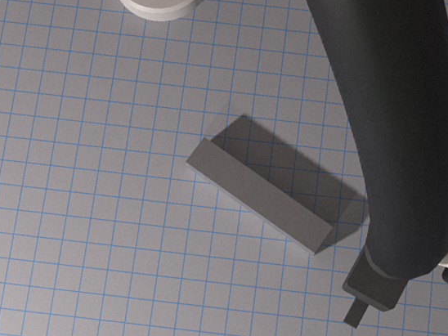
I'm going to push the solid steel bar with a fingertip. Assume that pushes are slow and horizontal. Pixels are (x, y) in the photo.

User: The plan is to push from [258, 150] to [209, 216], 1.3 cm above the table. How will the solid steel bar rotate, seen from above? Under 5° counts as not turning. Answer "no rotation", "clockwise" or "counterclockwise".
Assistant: counterclockwise
